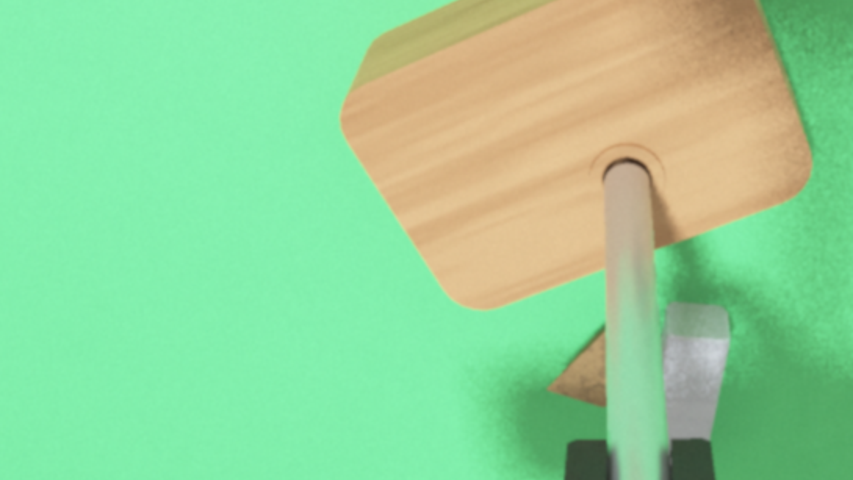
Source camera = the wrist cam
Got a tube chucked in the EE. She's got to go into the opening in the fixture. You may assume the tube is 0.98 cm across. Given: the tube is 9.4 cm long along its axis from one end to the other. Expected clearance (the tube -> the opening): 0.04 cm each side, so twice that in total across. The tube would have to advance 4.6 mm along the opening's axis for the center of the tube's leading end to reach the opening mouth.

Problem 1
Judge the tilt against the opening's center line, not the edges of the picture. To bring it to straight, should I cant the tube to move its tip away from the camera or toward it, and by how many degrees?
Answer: Tip away from the camera, 2°

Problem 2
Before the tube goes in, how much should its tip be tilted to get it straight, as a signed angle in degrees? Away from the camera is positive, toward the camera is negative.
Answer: +2°

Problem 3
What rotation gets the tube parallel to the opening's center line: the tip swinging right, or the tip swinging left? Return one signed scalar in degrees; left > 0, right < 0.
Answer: -1

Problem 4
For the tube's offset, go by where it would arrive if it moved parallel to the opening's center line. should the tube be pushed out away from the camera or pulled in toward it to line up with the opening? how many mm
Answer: pushed out away from the camera, 1.7 mm

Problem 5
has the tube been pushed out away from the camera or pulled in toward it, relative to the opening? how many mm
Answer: pulled in toward the camera, 1.7 mm

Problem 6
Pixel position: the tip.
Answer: [626, 183]

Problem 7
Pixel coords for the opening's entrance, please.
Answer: [626, 179]

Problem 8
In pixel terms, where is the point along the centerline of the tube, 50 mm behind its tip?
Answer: [633, 328]

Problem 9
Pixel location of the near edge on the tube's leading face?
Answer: [626, 163]

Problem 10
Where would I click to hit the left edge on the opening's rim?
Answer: [602, 180]

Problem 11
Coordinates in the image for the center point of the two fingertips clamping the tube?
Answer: [639, 447]

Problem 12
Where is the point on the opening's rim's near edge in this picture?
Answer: [626, 158]

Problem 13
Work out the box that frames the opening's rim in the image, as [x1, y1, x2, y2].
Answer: [602, 158, 650, 200]

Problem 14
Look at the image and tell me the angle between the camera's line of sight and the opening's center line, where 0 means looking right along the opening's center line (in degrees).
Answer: 29 degrees

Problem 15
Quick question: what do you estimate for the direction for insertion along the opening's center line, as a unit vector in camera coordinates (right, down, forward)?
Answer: [0.00, -0.62, 0.79]

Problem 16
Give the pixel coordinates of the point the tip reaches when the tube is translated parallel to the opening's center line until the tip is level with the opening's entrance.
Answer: [626, 173]
